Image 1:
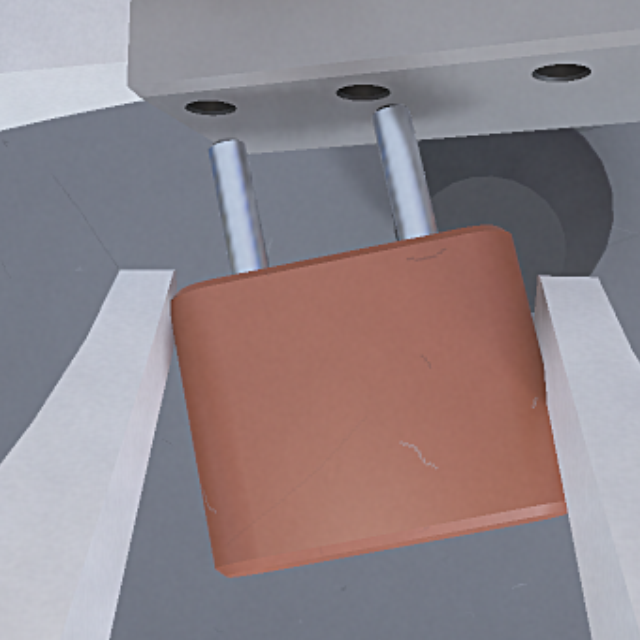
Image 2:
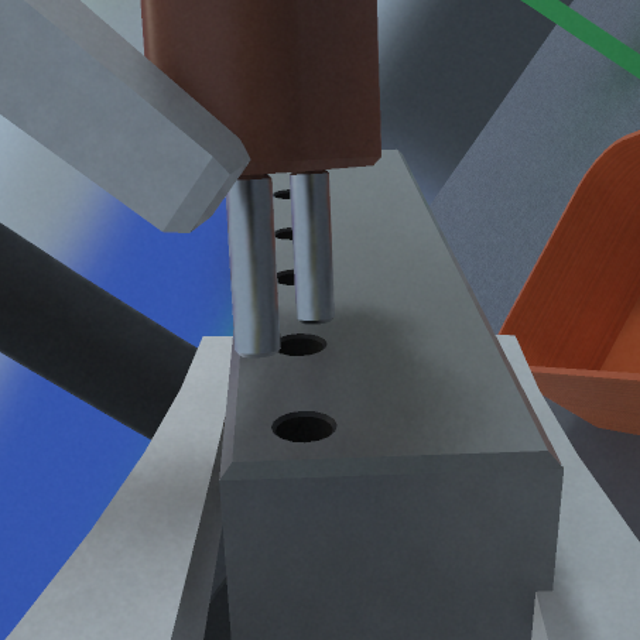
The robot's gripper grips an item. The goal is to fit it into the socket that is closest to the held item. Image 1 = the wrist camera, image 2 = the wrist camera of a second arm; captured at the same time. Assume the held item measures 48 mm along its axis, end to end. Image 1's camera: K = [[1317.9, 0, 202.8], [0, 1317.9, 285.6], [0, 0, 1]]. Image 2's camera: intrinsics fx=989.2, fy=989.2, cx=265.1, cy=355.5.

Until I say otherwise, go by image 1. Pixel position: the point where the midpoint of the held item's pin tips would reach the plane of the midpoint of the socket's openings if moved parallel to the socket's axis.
(307, 95)
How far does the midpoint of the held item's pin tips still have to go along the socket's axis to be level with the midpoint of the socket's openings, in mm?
3.7 mm
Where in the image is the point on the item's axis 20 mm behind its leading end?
(342, 293)
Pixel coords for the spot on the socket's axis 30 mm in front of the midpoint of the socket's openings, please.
(278, 357)
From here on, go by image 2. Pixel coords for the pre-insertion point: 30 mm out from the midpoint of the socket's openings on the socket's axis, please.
(291, 84)
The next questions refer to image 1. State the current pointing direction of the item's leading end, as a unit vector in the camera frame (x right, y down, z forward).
[-0.18, -0.95, 0.26]
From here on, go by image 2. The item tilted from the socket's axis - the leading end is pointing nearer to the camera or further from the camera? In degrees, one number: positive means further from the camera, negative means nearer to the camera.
-14
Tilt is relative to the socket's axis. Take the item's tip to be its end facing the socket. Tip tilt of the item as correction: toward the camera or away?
As correction, the tip should be tilted 14° away from the camera.
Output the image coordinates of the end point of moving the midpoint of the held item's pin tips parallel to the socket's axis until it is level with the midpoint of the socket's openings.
(290, 368)
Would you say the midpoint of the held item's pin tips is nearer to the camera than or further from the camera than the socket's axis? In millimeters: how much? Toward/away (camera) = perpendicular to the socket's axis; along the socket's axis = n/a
3.2 mm further
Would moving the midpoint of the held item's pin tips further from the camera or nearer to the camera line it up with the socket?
nearer
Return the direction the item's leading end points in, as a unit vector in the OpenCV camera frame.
[0.05, 0.98, 0.19]
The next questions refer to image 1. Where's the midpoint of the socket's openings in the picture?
(285, 100)
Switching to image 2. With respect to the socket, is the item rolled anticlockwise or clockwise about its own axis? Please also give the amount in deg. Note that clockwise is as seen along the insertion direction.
19 degrees clockwise
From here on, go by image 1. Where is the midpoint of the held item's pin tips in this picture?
(307, 126)
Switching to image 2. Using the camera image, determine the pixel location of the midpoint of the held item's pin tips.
(289, 336)
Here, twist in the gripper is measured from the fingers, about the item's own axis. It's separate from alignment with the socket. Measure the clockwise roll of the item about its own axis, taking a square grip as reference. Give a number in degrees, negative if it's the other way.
-1
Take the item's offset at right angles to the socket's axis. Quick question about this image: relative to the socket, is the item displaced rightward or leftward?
It's displaced leftward.
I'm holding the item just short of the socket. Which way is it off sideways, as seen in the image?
Left.
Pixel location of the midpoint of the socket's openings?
(301, 381)
